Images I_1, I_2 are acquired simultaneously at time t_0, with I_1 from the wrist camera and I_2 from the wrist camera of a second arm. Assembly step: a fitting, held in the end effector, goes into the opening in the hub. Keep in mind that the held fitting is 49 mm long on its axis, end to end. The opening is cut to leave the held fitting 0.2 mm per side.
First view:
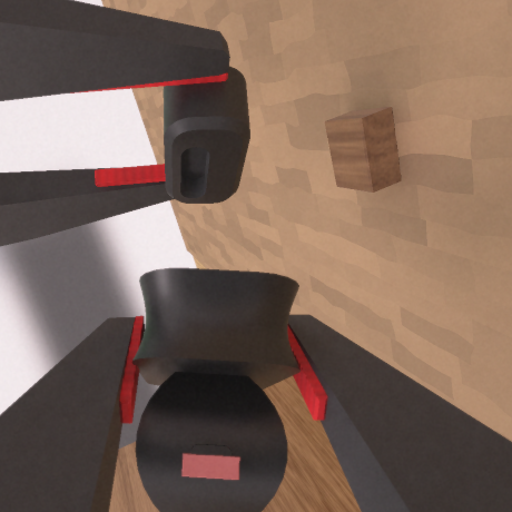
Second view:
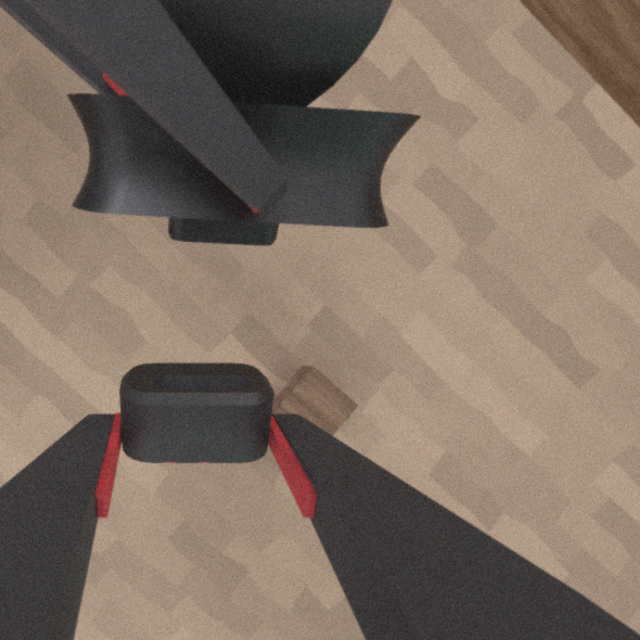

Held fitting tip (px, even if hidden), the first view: (212, 286)
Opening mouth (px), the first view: (194, 175)
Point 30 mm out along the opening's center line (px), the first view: (198, 288)
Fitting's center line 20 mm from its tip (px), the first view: (209, 372)
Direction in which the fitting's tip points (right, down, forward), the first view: [0.06, -0.96, 0.28]
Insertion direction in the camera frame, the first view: [-0.02, -0.95, 0.33]
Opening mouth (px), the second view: (203, 381)
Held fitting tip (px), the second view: (221, 240)
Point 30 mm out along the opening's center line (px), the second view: (209, 234)
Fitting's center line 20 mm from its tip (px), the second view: (235, 118)
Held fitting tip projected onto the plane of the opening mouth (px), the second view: (213, 374)
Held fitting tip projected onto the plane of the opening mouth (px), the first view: (207, 181)
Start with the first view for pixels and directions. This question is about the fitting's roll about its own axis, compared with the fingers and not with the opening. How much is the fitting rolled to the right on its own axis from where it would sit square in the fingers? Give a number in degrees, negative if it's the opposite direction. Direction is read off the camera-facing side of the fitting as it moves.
0
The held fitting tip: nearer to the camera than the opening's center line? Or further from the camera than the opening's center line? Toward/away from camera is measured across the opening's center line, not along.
Further
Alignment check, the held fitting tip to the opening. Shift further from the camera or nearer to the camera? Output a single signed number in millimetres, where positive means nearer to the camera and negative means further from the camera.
2.9
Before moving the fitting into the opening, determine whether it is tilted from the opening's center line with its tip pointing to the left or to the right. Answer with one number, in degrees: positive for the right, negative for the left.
5
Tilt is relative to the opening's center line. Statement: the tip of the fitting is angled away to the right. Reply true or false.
true
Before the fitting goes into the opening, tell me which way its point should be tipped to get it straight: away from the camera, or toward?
Away
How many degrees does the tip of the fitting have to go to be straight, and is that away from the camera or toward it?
3°, away from the camera
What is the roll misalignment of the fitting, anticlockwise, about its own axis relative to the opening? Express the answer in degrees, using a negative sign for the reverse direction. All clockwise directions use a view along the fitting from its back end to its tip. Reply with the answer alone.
0
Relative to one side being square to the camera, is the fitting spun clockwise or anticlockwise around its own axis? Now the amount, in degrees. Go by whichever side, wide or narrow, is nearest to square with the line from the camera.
3° clockwise
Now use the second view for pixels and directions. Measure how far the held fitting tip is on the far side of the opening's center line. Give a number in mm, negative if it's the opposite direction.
3.9
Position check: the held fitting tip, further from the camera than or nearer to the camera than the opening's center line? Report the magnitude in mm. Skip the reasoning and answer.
3.9 mm further
